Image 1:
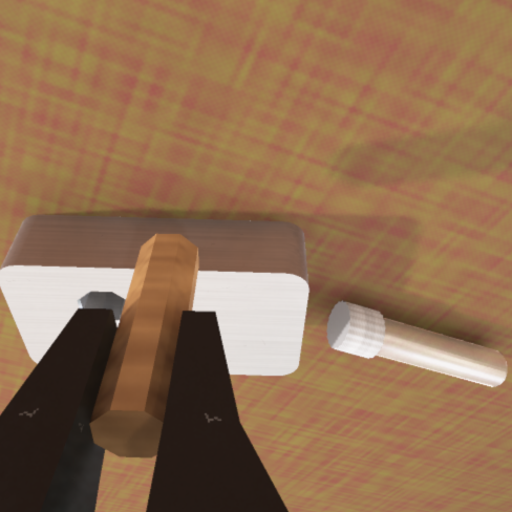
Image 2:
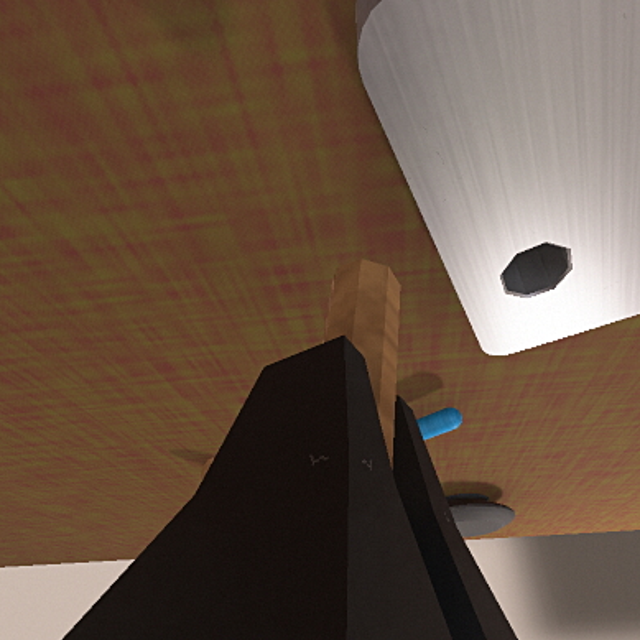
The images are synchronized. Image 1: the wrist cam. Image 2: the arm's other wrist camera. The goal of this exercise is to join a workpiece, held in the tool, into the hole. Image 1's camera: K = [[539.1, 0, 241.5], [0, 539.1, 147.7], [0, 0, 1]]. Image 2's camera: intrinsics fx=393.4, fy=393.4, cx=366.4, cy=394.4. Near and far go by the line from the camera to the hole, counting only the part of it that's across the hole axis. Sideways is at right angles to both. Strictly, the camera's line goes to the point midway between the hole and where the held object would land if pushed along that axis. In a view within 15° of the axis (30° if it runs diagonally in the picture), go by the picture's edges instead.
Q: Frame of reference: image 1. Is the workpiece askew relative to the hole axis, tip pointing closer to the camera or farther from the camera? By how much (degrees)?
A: farther, 7°
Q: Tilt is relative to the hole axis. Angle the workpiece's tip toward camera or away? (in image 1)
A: toward
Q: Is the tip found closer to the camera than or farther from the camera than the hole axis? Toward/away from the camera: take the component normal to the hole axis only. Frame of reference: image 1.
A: closer
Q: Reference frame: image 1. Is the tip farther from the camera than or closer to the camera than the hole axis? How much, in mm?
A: closer, 37.5 mm
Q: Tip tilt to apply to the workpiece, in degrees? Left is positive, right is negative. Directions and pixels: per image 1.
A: +2°
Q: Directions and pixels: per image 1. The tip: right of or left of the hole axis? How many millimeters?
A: right, 13.5 mm
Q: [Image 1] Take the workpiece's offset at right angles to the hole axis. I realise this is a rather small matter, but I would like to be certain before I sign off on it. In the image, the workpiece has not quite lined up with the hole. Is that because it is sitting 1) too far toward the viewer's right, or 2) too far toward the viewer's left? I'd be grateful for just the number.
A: 1
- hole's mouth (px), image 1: (105, 307)
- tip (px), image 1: (170, 255)
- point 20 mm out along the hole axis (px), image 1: (87, 373)
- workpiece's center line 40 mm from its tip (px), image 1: (136, 411)
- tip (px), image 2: (365, 286)
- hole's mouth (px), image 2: (535, 272)
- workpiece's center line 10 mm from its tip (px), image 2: (361, 323)
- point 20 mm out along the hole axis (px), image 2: (561, 339)
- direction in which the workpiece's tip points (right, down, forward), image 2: [0.07, -0.88, 0.48]
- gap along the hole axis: 8.0 mm
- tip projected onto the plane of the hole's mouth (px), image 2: (364, 260)
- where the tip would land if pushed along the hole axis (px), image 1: (174, 231)
